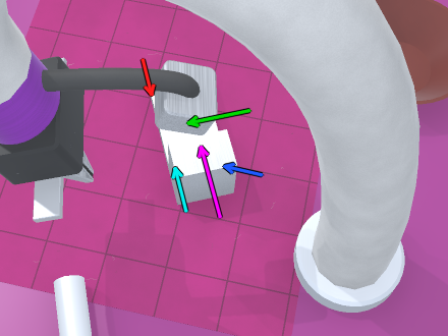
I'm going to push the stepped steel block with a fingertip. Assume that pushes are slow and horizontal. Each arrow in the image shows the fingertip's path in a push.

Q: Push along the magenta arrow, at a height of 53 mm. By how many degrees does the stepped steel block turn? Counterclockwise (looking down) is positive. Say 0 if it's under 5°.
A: 0
